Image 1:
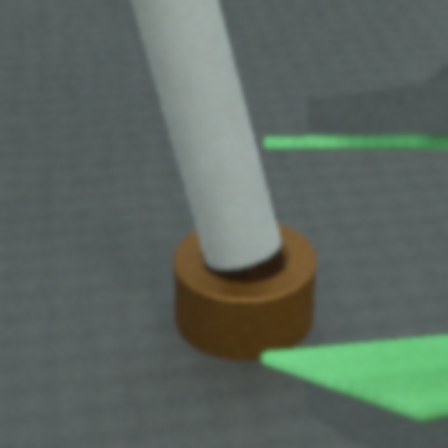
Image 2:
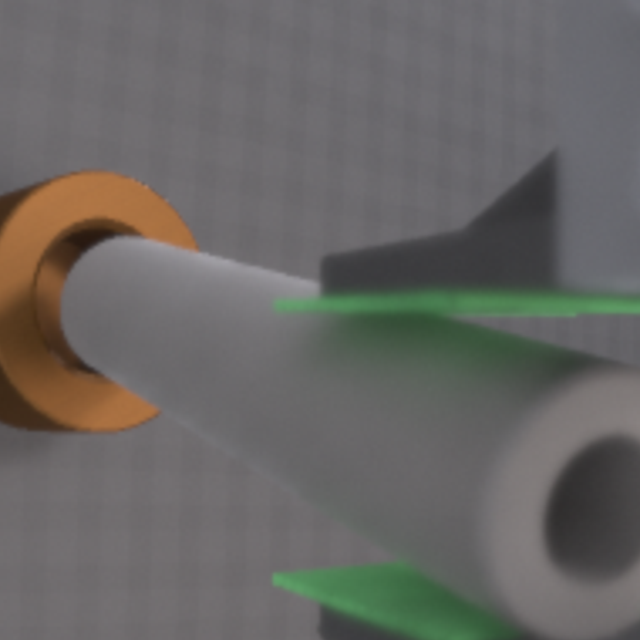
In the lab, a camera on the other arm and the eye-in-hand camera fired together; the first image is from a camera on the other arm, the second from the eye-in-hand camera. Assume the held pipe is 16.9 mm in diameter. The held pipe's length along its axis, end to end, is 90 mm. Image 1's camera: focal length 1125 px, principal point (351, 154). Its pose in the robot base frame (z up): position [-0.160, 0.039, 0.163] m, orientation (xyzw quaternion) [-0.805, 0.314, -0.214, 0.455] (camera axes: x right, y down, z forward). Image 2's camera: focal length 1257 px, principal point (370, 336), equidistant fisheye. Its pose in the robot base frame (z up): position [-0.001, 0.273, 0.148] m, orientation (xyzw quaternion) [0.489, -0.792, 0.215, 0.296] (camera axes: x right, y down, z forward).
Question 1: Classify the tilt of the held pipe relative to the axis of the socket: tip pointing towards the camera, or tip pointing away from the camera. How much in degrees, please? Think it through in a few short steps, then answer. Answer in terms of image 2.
Tip at (127, 306)
50 mm back along its center line: (304, 383)
If it were straight, that would be at (424, 267)
The difference has a component of 114.5 px towards the camera
At about 8.48 px/mm, that's 114.5 / 8.48 = 13.5 mm
Its tail end leans asin(13.5 / 50) = 16° that way, so its tip points away from the camera
Final answer: 16° away
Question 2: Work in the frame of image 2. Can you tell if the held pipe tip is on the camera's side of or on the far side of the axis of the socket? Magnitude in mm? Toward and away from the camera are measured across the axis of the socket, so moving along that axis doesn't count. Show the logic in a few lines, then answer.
Image 2: tip at (127, 306), socket at (105, 300)
Image 1: tip at (243, 250), socket at (245, 256)
Let g be the gap along the axis, d the offset away from image 2's camera, and s the offset downward in image 2
s ≈ 1.1 mm
In image 2 it looks 2.6 mm out along the axis: 0.52 g + 0.86 d - 0.01 s = 2.6
In image 1 it looks 1.3 mm out along the axis: 0.82 g - 0.53 d - 0.22 s = 1.3
Solving: g = 2.8 mm, d = 1.4 mm
Final answer: 1.4 mm to the far side
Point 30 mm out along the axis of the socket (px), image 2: (255, 278)
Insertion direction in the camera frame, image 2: [-0.68, 0.05, 0.73]
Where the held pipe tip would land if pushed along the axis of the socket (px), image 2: (115, 308)
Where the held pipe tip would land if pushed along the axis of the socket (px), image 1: (243, 260)
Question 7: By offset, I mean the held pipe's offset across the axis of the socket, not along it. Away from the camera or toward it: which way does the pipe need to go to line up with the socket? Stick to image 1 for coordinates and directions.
away
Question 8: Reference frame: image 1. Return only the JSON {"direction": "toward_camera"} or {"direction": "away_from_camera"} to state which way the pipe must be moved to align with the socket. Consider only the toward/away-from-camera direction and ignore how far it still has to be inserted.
{"direction": "away_from_camera"}
